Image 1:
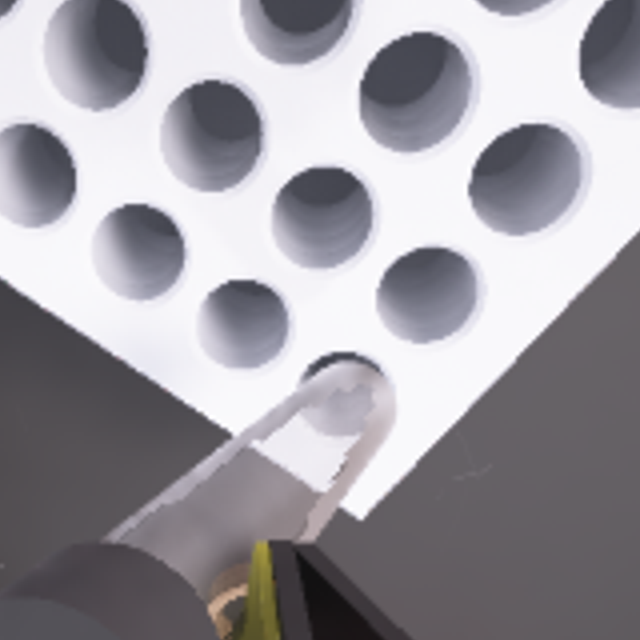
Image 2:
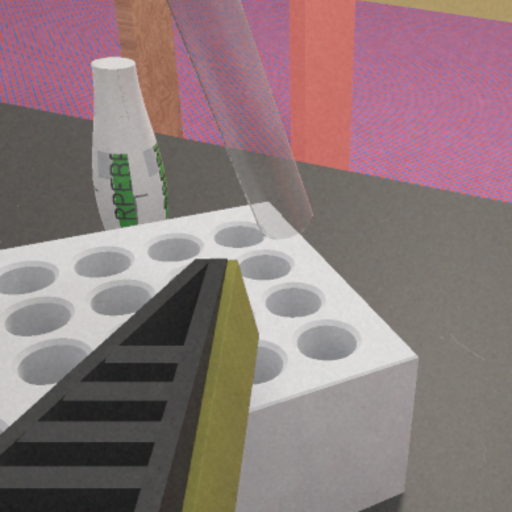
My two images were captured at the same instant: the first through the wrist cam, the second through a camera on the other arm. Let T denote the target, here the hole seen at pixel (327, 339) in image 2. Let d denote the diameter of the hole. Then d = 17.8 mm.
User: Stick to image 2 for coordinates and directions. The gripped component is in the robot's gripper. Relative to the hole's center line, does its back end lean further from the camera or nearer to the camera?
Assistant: Nearer

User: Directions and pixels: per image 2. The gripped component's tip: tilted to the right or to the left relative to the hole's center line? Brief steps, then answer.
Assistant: Tip at (287, 224)
50 mm back along its center line: (221, 48)
If it were straight, that would be at (284, 36)
The difference has a component of 62.1 px to the left
At about 4.36 px/mm, that's 62.1 / 4.36 = 14.2 mm
Its back end leans asin(14.2 / 50) = 16° that way, so its tip points to the right
So: Right

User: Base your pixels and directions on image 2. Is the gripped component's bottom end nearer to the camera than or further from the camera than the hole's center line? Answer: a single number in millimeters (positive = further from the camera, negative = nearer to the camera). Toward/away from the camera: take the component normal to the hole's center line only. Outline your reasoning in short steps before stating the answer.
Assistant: Image 2: tip at (287, 224), hole at (327, 339)
Image 1: tip at (349, 410), hole at (341, 398)
Let g be the gap along the axis, d the offset away from image 2's camera, and s the offset to the right in image 2
s ≈ -11.3 mm
In image 2 it looks 31.3 mm out along the axis: 0.8 g + 0.59 d + 0.02 s = 31.3
In image 1 it looks 1.2 mm across the axis (right is positive): 0.91 d + 0.42 s = 1.2
Solving: g = 34.6 mm, d = 6.5 mm
So: 6.5
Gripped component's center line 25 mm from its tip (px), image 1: (311, 448)
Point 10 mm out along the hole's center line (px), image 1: (341, 420)
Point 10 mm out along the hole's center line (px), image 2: (327, 311)
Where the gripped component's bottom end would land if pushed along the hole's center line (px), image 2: (288, 326)
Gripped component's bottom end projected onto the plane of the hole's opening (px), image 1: (347, 332)
